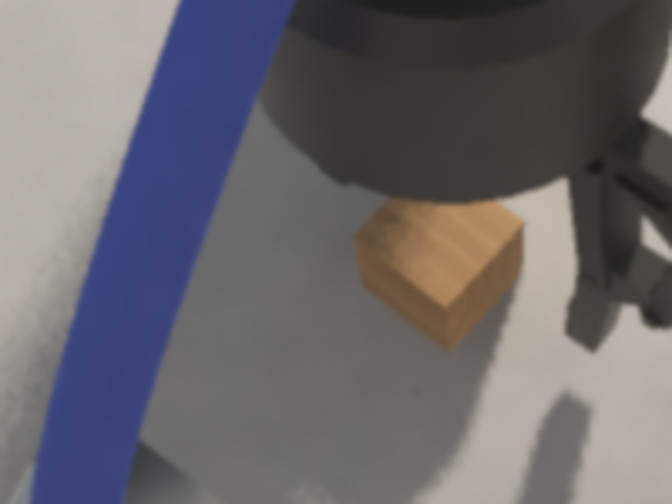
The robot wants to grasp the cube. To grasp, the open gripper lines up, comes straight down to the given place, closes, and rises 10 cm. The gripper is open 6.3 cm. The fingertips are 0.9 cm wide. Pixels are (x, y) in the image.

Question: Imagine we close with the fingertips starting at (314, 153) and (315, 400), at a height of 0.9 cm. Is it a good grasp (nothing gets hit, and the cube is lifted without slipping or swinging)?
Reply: No
